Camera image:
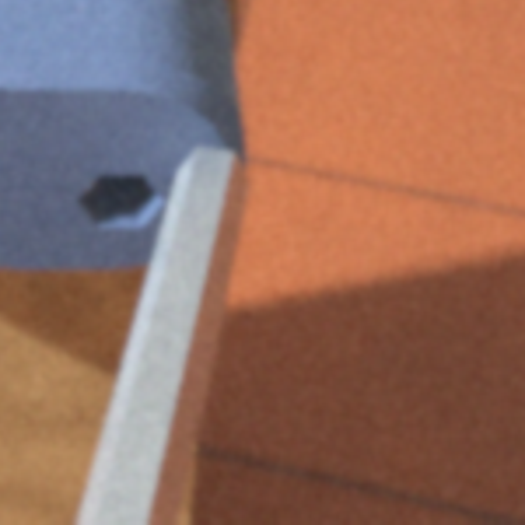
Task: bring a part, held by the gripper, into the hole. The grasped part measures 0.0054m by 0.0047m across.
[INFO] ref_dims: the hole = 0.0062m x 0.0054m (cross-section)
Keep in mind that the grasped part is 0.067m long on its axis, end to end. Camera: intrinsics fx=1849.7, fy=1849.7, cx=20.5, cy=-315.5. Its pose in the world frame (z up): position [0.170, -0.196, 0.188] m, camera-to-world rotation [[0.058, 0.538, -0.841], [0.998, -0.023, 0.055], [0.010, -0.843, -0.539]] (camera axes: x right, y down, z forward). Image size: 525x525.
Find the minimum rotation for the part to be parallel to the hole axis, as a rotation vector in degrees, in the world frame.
[1, 15, 14]

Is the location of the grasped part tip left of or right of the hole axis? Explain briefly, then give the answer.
Tip at (215,175), hole at (120,201)
Gap along the axis ≈ 0.9 mm
Pushed straight in, it lands at (213,165)
Its miss has a component of 95.9 px right
Scale that way ≈ 13.42 px/mm
Offset = 95.9 / 13.42 = 7.1 mm
Final answer: right

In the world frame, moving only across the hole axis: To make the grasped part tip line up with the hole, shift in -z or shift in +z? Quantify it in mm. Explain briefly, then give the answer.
Move right ≈ -7.1 mm, along [0.06, 0.99, 0.11]
Move away from the camera ≈ 3.1 mm, along [0.01, 0.11, -0.99]
z: -7.1 × 0.11 + 3.1 × -0.99 = -3.8 mm
Final answer: -z, 3.8 mm

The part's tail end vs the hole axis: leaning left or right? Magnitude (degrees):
left, 12 degrees

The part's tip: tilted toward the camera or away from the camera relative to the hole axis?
away

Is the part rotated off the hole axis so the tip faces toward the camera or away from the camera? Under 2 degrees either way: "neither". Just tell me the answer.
away

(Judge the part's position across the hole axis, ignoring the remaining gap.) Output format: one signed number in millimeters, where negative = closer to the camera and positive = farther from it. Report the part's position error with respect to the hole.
-3.1

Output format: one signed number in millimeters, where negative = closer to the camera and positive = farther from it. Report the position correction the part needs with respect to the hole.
3.1

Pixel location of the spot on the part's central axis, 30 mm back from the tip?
(146,450)

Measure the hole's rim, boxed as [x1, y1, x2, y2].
[82, 176, 159, 225]

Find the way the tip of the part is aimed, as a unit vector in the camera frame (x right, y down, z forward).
[0.23, -0.29, 0.93]

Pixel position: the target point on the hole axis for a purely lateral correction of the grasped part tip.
(121,210)
